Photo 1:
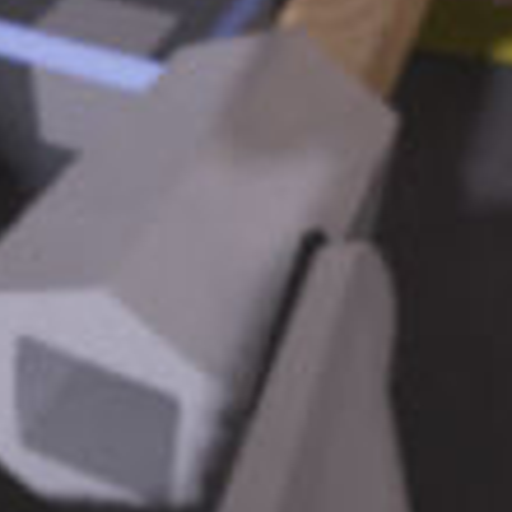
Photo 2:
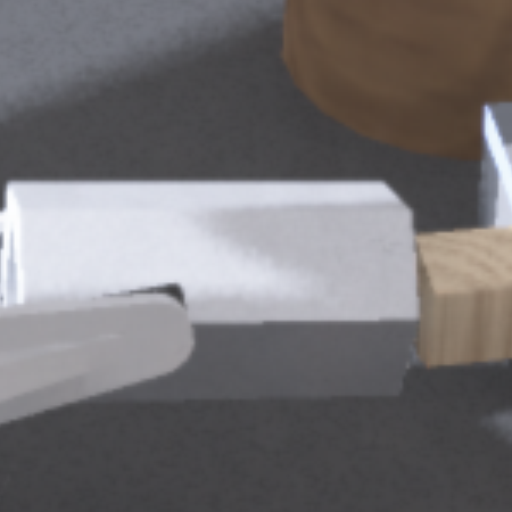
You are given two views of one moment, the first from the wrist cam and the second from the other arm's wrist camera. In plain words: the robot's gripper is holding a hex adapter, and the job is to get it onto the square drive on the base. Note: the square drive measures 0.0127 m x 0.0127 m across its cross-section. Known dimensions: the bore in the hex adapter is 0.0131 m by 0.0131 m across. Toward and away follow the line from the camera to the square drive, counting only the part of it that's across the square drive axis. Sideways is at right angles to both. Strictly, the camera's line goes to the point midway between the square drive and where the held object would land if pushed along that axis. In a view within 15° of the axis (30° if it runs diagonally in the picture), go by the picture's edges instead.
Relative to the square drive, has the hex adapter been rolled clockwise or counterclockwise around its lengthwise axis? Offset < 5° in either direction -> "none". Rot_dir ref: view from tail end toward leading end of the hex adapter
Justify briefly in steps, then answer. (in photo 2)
Across its leading end, its midline runs from (376, 221) to (410, 357)
Matched to the square drive, that would run from (373, 231) to (413, 348)
So it's rolled about 8° clockwise
Answer: clockwise
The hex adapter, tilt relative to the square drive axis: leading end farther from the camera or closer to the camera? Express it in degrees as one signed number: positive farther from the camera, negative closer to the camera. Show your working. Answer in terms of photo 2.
If it were straight, the hex adapter would be seen about 79° from end-on
It's seen about 75° from end-on
Its tail end leans 79 - 75 = 4° closer to the camera, so its leading end points farther from the camera
Answer: 4
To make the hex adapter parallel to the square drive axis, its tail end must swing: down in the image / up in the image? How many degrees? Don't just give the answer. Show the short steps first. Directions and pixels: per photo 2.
Leading end at (393, 287)
30 mm back along its center line: (160, 290)
If it were straight, that would be at (159, 310)
The difference has a component of 20.1 px up in the image
At about 7.99 px/mm, that's 20.1 / 7.99 = 2.5 mm
Its tail end leans asin(2.5 / 30) = 5° that way, so its leading end points down in the image
Answer: down, 5°
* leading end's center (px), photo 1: (278, 136)
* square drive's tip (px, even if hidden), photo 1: (292, 140)
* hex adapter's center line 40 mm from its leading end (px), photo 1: (135, 359)
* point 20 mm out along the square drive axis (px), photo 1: (234, 253)
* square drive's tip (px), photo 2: (411, 301)
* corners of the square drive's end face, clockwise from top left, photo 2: (404, 244), (422, 295), (418, 359), (401, 308)
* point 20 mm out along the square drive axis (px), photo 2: (257, 317)
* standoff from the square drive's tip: 2.3 mm
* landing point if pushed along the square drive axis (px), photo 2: (410, 286)
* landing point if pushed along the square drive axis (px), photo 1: (285, 124)
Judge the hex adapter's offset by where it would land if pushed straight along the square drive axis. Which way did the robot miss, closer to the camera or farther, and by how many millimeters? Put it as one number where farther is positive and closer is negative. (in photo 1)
-1.5 mm
